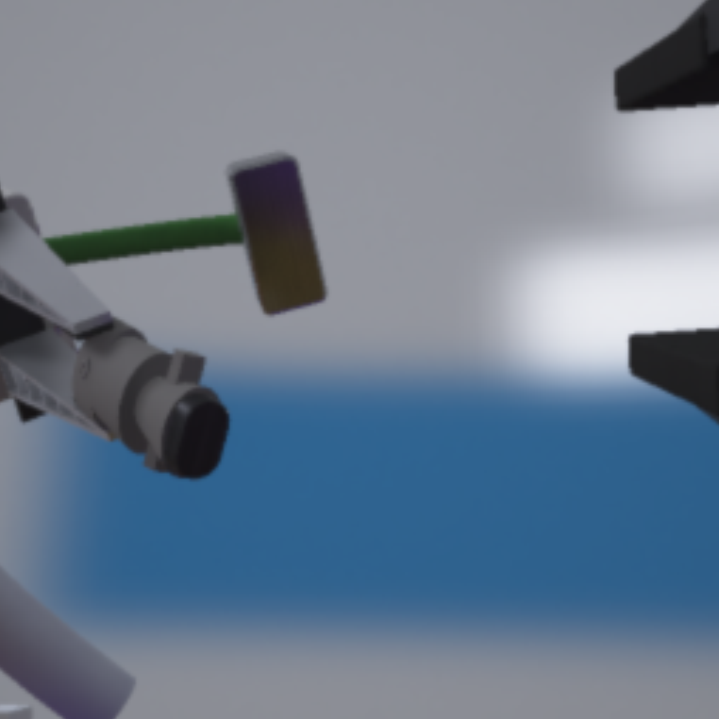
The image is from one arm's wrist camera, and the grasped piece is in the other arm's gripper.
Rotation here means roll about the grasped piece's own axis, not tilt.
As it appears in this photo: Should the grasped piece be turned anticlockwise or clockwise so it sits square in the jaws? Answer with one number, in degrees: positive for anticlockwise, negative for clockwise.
31.9
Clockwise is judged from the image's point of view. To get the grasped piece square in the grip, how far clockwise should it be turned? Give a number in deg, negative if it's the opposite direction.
-31.9
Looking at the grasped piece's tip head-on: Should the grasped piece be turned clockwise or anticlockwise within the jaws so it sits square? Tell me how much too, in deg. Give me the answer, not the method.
31.9° anticlockwise
